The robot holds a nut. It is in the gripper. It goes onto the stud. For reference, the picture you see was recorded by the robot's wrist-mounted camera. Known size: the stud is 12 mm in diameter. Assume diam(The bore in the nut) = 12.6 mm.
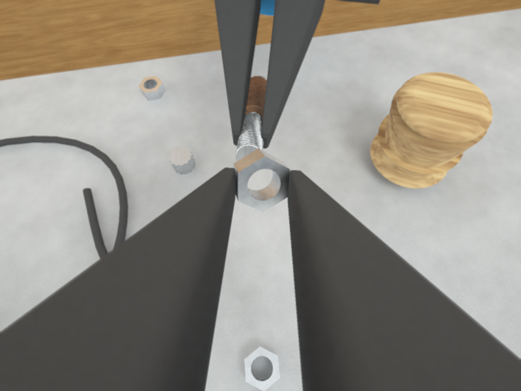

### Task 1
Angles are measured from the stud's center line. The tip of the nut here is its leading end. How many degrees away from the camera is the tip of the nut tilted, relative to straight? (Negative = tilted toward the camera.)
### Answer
11°
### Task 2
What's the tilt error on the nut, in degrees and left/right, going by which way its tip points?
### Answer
15° left
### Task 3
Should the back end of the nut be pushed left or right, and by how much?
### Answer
Left, 15°
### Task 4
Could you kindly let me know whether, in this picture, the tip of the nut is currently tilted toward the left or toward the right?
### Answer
The tip is tilted toward the left.
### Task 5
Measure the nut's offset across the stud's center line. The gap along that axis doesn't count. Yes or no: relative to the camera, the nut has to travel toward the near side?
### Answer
Yes
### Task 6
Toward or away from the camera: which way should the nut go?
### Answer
Toward the camera
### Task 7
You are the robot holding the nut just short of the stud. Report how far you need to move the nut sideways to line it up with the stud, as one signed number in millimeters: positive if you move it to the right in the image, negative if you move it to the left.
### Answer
-4.2 mm
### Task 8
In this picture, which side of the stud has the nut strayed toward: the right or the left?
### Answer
It has strayed toward the right.
